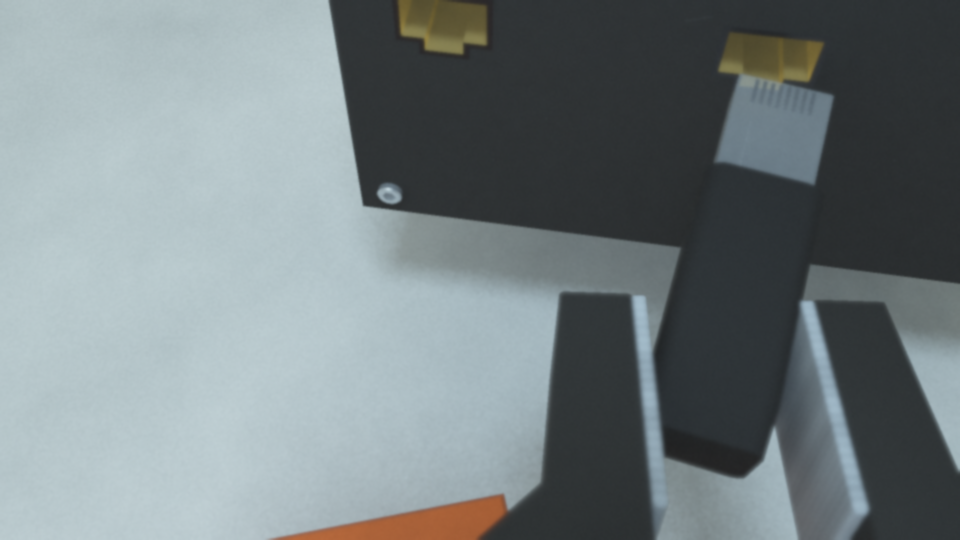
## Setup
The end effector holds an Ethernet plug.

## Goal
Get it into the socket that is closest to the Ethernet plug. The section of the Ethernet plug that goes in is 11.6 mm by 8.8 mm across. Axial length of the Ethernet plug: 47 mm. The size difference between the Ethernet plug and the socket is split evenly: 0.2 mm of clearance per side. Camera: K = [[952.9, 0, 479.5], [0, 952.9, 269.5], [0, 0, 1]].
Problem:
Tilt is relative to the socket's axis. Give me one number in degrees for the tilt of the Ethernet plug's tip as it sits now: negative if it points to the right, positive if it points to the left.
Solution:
-11.6°

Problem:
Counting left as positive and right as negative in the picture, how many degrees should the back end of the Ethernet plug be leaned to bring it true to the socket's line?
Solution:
-11.6°

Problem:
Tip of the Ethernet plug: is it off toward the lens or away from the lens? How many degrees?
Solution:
Toward the lens, 8.3°

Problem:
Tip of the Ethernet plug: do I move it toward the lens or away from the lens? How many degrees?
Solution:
Away from the lens, 8.3°

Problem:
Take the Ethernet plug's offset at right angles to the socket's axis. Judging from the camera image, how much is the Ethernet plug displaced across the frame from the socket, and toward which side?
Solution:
1.2 mm toward the right
